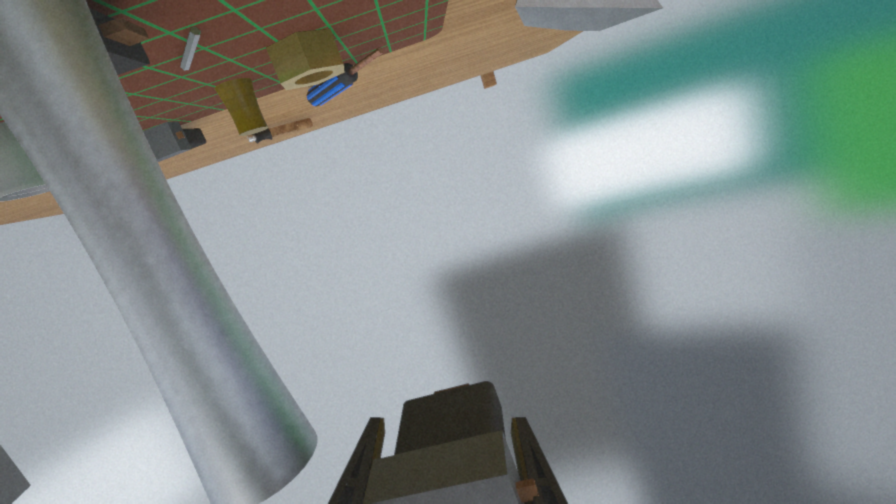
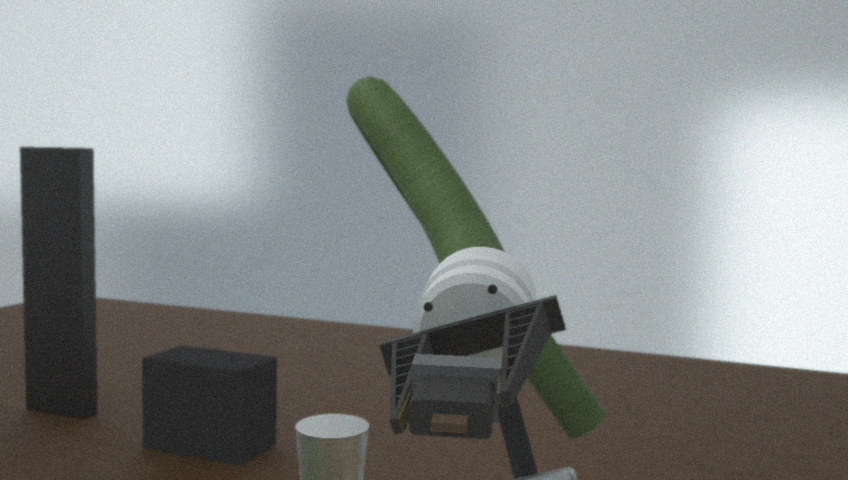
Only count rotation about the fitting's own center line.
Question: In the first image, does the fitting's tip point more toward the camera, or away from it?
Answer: Away
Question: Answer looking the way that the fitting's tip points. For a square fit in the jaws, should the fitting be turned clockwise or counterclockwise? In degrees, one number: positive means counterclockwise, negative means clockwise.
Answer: -19
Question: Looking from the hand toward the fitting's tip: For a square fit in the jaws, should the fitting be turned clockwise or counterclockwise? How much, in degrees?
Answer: 19° clockwise
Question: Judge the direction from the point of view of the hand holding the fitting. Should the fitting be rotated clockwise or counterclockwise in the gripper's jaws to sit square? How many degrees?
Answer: 19° clockwise
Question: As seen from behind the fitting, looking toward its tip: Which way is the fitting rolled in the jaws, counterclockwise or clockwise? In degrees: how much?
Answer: 19° counterclockwise
